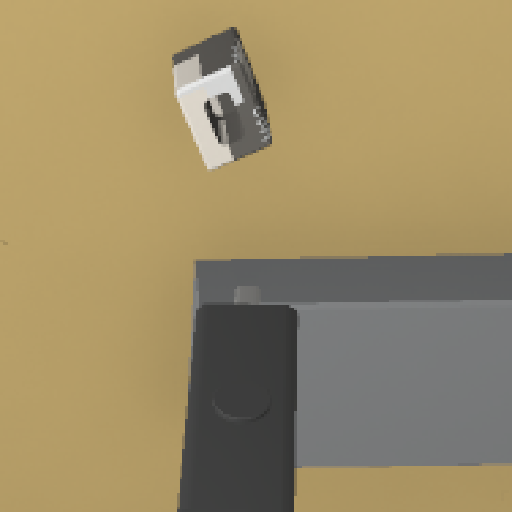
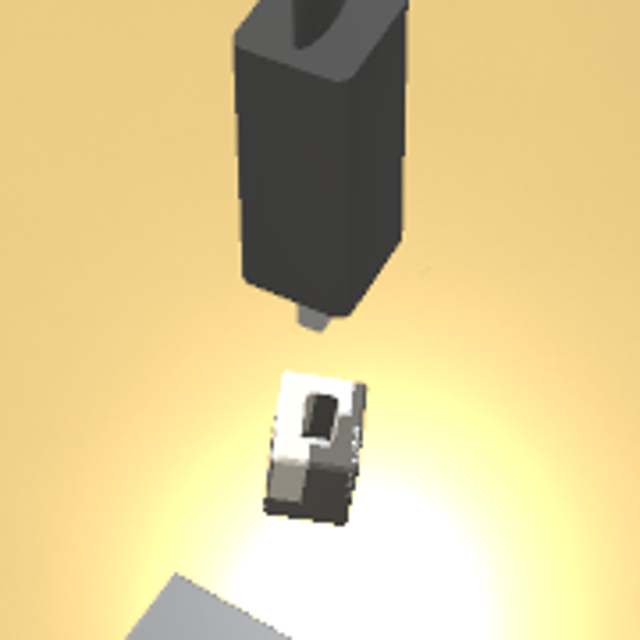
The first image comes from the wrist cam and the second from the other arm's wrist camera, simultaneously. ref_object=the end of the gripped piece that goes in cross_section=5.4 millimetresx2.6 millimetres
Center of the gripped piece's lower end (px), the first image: (246, 305)
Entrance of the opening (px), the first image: (224, 119)
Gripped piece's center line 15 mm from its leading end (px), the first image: (241, 401)
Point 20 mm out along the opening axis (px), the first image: (238, 213)
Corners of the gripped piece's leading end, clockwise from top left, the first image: (235, 284), (260, 284), (257, 326), (233, 325)
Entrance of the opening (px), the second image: (320, 419)
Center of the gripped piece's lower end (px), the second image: (322, 308)
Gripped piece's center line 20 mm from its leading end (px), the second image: (321, 151)
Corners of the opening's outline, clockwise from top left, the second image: (306, 391), (341, 396), (335, 447), (300, 442)
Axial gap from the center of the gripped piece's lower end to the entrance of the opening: 25.2 mm
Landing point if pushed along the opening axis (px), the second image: (289, 478)
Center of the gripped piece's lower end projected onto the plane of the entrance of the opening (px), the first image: (229, 181)

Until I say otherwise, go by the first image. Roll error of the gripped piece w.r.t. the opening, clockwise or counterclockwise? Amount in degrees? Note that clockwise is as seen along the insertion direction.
23 degrees clockwise

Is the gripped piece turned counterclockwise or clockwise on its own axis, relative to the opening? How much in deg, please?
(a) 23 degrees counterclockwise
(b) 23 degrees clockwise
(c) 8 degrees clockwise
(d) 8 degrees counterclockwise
b

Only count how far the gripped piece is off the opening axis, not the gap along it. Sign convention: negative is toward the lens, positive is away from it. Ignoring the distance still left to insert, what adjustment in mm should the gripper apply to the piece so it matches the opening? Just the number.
-7.8

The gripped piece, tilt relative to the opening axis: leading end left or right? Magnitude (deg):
7 degrees right

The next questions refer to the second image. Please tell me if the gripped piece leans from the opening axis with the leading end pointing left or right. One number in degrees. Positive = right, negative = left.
7

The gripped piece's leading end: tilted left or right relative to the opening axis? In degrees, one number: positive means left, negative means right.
-7
